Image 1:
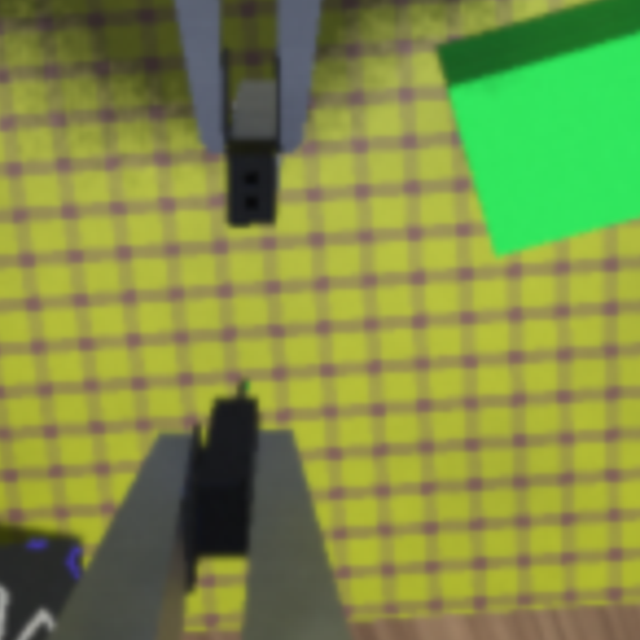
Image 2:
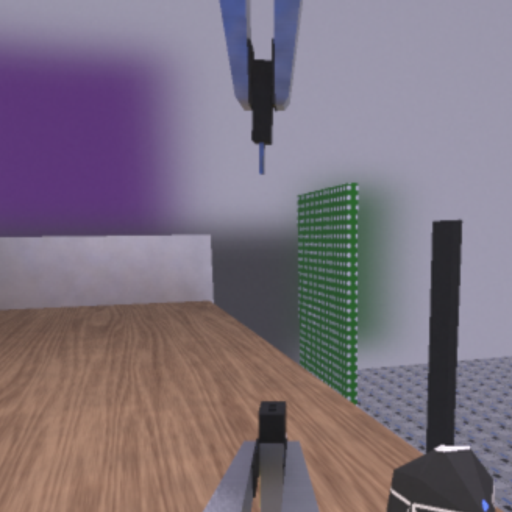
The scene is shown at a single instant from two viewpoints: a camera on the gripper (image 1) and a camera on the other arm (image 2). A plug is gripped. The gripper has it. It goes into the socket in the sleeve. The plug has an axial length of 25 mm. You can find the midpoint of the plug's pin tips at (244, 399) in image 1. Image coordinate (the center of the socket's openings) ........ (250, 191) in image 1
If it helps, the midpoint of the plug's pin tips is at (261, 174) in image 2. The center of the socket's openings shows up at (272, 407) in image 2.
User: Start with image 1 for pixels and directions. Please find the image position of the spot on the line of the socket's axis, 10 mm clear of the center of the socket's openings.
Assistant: (247, 214)
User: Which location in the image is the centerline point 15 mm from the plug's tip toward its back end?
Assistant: (231, 466)
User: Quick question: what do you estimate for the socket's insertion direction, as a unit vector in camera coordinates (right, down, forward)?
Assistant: [0.01, -0.26, 0.97]
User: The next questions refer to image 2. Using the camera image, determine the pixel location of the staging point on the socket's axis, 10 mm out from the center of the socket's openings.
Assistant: (271, 372)
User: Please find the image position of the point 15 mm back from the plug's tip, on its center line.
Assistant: (262, 109)
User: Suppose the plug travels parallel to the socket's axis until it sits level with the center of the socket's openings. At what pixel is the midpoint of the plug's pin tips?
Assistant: (266, 403)
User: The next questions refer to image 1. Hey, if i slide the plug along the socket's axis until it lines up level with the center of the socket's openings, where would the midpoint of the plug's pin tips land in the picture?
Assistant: (264, 212)
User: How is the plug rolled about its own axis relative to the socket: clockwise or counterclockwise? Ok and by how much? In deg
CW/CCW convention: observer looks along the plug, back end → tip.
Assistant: Unclear from this view: probably between 7 degrees clockwise and 26 degrees counterclockwise. A closer look or another angle would help.
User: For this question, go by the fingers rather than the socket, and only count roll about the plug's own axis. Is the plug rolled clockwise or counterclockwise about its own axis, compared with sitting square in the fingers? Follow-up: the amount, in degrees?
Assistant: Unclear from this view: somewhere between 18 degrees clockwise and 16 degrees counterclockwise. A closer look or another angle would help.
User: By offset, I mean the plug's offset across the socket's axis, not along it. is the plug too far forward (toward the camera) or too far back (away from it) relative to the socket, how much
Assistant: too far back, 3 mm
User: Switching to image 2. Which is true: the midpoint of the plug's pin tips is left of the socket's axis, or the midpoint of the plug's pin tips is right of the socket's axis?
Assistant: left
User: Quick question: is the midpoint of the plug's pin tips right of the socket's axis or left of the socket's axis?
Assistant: left
